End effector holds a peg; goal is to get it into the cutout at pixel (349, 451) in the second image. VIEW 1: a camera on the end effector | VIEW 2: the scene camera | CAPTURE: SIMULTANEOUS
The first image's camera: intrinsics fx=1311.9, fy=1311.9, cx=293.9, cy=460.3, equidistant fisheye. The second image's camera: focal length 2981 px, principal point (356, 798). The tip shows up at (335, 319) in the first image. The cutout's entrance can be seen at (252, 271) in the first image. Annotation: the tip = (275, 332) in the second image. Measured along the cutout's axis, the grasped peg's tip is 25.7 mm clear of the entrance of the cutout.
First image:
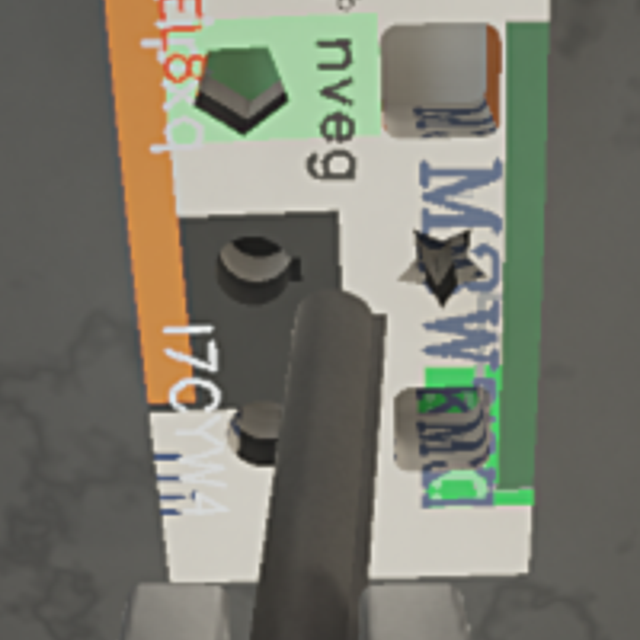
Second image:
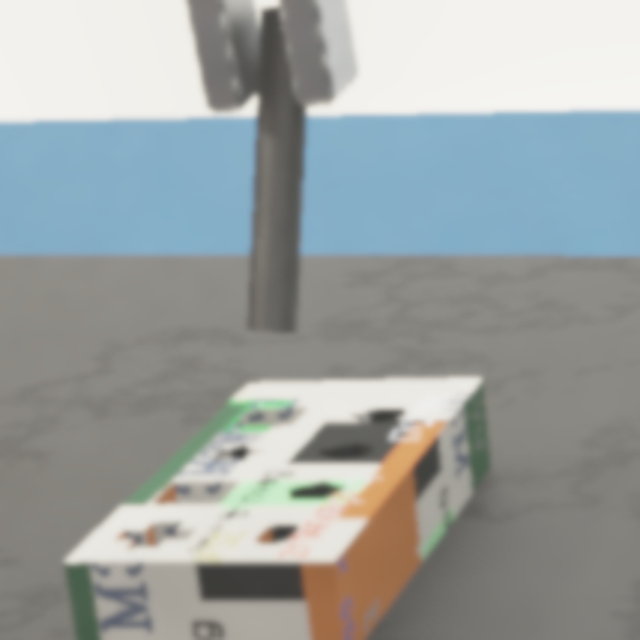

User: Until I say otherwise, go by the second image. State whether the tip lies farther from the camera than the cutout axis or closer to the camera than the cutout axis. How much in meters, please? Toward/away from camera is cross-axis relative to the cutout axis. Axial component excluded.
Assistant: closer, 0.0015 m

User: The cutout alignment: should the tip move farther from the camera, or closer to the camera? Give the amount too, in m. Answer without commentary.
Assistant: farther, 0.0015 m

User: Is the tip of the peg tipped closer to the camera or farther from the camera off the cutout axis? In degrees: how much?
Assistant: closer, 13 degrees

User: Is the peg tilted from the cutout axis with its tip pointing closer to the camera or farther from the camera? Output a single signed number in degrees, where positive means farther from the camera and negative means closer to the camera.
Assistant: -13

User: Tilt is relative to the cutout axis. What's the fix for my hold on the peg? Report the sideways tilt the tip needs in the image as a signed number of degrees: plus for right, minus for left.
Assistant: 9°

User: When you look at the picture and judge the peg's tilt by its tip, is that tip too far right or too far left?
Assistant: The tip is too far left.

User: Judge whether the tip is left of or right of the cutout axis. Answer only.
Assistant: left

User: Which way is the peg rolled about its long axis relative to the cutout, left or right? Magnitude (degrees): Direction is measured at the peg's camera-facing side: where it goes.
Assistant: left, 3 degrees
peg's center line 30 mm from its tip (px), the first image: (310, 541)
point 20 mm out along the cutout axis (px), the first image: (242, 342)
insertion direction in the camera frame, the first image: [0.03, -0.52, 0.85]
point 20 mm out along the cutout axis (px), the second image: (338, 351)
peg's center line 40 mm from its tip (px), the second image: (285, 117)
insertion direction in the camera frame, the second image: [0.11, 0.91, 0.40]
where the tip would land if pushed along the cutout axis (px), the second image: (291, 460)
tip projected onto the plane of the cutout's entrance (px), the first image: (334, 229)

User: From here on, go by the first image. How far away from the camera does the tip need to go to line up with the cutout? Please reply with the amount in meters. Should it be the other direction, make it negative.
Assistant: 0.0063

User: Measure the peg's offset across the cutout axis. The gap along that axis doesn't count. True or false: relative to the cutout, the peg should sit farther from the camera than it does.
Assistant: True
